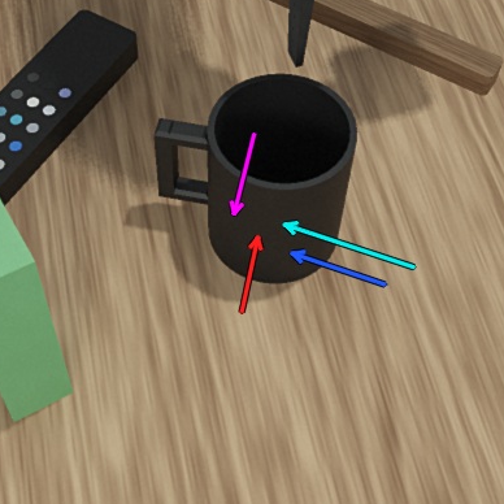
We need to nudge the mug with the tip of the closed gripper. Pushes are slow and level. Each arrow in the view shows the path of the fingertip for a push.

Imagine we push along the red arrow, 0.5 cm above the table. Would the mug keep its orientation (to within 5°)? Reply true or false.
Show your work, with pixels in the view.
The push goes from (241, 311) to (257, 237).
In the view, it goes mostly up.
The center of mass is at (265, 187). Projected to the push's height, it's at (262, 221).
The push's line passes through the center of mass.
Pushing up, through the center of mass, slides it with almost no turn.
Answer: true
